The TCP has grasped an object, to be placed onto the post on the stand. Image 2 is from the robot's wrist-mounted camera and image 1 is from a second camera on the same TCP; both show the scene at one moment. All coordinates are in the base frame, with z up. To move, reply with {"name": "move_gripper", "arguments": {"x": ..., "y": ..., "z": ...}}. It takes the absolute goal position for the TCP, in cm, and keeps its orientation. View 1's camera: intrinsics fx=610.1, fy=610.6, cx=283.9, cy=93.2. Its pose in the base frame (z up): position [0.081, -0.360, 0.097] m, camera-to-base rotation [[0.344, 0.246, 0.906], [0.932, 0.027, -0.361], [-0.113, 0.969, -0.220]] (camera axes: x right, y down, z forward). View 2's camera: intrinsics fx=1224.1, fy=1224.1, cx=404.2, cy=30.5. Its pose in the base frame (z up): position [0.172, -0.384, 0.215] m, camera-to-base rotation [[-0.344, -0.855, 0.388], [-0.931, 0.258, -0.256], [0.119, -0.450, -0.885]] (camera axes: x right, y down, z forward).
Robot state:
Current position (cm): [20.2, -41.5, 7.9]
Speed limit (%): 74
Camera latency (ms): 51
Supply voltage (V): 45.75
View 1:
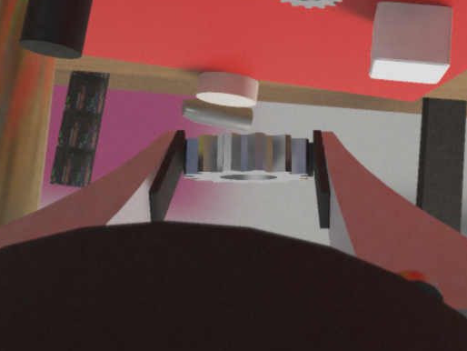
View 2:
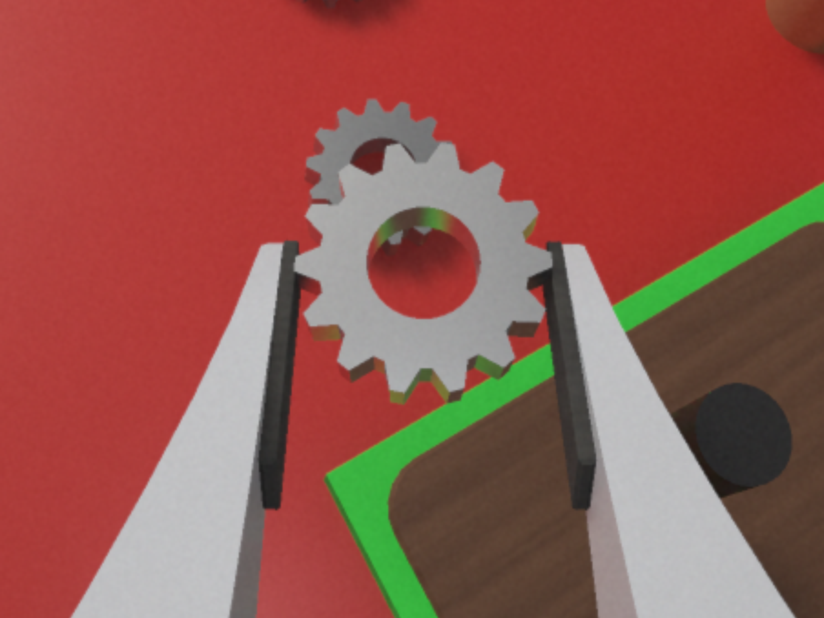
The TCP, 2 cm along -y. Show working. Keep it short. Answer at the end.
Now at [20.2, -41.5, 7.9]
Move by [0.0, -2.0, 0.0]
x: 20.2 + 0.0 = 20.2
y: -41.5 - 2.0 = -43.5
z: 7.9 + 0.0 = 7.9
Answer: {"name": "move_gripper", "arguments": {"x": 20.2, "y": -43.5, "z": 7.9}}
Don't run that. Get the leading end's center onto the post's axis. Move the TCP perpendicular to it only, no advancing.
{"name": "move_gripper", "arguments": {"x": 17.5, "y": -44.8, "z": 7.9}}
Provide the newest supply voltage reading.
45.75 V
